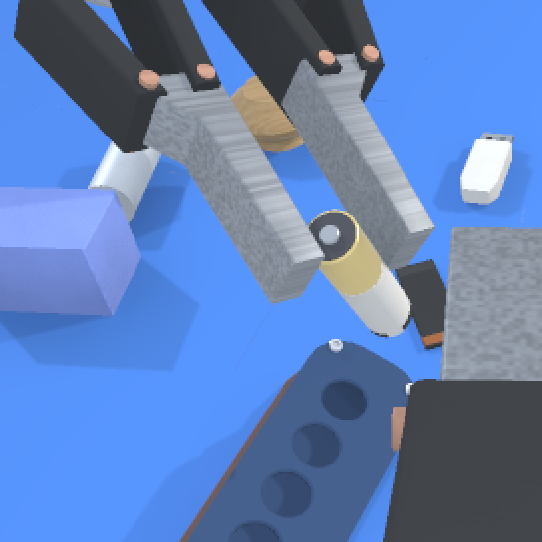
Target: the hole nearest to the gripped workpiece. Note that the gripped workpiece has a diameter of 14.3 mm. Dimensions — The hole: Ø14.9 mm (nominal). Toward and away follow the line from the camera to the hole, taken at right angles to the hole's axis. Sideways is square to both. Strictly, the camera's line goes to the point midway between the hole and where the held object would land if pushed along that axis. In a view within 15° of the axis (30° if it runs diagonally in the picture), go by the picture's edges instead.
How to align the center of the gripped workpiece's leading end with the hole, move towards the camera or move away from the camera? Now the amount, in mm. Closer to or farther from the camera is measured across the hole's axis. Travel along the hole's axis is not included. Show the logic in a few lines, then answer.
Tip at (389, 314), hole at (344, 399)
Gap along the axis ≈ 47.9 mm
Pushed straight in, it lands at (349, 394)
Its miss has a component of 6.0 px away from the camera
Scale that way ≈ 2.6 px/mm
Offset = 6.0 / 2.6 = 2.3 mm
Final answer: 2.3 mm towards

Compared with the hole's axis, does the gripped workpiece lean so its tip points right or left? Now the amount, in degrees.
25° right

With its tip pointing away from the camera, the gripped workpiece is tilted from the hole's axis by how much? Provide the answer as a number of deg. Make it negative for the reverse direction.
+24
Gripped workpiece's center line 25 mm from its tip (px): (362, 278)
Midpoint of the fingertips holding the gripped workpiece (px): (355, 264)
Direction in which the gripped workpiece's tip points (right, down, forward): [0.24, 0.30, 0.92]
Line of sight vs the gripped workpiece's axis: 28°
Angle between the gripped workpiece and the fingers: 80°
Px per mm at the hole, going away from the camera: 2.6
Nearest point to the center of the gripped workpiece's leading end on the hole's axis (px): (384, 319)
